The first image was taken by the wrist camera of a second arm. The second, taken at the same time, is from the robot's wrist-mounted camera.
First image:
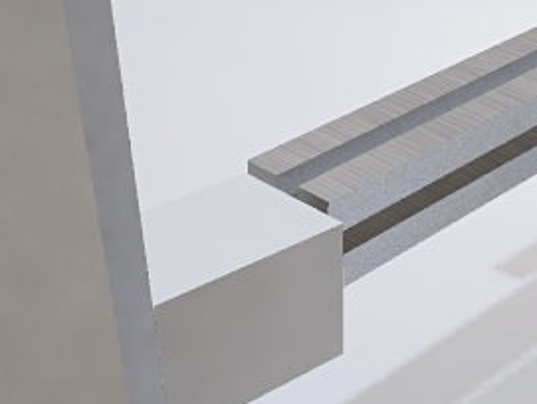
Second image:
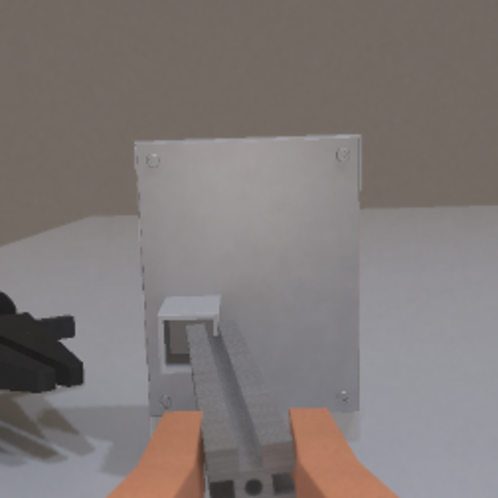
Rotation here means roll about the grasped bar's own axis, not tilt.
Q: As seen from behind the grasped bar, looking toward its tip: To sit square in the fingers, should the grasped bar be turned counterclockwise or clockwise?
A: clockwise
